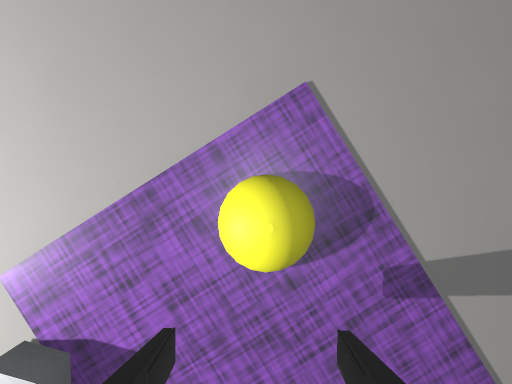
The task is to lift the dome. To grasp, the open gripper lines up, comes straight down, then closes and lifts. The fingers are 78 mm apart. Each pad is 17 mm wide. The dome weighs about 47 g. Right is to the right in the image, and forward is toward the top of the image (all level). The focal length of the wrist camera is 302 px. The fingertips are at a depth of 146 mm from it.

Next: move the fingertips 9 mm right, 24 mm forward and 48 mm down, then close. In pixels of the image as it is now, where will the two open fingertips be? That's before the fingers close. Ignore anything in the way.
[209, 269] and [331, 271]

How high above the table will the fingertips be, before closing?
17 mm

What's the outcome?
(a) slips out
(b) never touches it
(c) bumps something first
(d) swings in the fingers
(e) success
a
